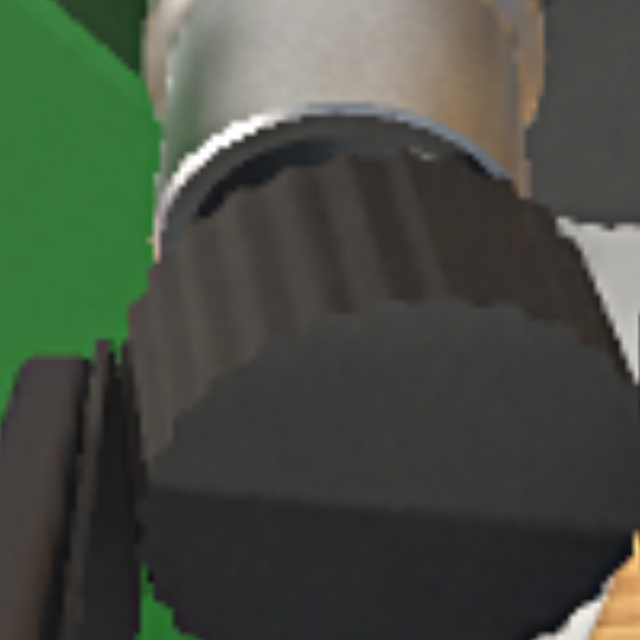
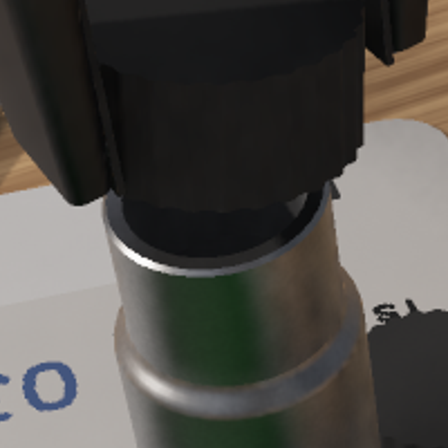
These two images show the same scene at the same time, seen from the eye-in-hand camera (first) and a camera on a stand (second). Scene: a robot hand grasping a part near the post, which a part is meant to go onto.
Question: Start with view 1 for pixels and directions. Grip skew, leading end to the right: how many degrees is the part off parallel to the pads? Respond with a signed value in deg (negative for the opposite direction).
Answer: -10

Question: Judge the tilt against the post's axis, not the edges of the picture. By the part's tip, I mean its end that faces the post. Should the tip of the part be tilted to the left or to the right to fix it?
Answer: The tip should be tilted to the right.

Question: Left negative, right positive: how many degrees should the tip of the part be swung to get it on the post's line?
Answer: 9°

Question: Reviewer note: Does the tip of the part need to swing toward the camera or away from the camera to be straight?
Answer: The tip needs to swing 7° toward the camera.

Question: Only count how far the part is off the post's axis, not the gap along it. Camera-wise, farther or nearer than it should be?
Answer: Farther

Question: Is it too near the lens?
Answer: No

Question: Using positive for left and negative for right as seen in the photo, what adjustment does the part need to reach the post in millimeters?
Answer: +1 mm

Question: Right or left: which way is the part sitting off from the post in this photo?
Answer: right
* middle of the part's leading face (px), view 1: [361, 361]
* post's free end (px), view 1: [342, 260]
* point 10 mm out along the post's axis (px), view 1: [341, 354]
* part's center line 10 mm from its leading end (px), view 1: [385, 450]
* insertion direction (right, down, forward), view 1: [0.00, -0.76, 0.65]
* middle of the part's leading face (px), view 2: [218, 133]
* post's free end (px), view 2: [214, 191]
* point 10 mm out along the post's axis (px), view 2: [203, 130]
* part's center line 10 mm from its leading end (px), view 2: [215, 60]
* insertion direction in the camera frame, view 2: [0.14, 0.80, 0.59]
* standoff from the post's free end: 10 mm
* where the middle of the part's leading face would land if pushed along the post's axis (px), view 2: [228, 191]
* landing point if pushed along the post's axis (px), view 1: [361, 271]

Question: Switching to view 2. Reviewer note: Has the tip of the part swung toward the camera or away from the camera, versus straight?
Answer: The tip has swung 9° toward the camera.
